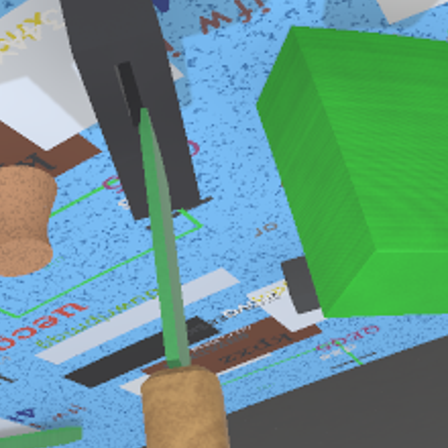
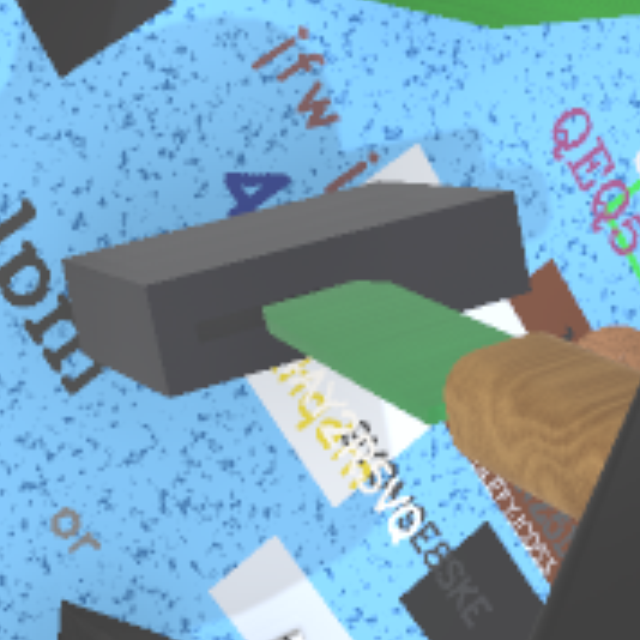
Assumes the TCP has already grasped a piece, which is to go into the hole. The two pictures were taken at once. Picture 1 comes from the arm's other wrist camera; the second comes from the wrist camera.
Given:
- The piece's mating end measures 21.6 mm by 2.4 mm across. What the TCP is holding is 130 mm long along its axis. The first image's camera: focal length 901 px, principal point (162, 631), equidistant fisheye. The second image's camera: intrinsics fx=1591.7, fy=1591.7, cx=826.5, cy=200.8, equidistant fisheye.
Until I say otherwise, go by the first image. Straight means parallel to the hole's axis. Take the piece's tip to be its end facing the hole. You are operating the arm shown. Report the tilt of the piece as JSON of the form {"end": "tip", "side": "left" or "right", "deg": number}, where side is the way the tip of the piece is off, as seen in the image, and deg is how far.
{"end": "tip", "side": "right", "deg": 5.9}
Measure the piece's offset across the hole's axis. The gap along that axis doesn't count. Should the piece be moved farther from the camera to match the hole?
No
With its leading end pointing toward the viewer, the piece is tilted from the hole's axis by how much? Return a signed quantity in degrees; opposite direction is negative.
-1.0
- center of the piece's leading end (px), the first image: (151, 131)
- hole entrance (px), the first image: (131, 95)
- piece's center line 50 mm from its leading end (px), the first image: (175, 327)
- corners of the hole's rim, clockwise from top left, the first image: (113, 65), (129, 61), (148, 123), (133, 127)
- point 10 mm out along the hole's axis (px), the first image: (140, 129)
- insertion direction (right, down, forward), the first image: [-0.20, -0.97, 0.12]
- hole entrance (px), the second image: (261, 315)
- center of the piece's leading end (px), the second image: (310, 297)
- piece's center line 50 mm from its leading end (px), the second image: (458, 371)
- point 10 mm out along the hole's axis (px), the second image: (284, 322)
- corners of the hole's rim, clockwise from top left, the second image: (195, 323), (321, 288), (324, 308), (199, 343)
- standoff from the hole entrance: 5.8 mm
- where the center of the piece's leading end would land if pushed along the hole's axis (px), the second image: (297, 293)
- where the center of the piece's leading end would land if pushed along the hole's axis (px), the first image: (145, 112)
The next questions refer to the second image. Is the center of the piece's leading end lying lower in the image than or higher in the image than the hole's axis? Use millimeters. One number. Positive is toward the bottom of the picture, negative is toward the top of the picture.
-5.0
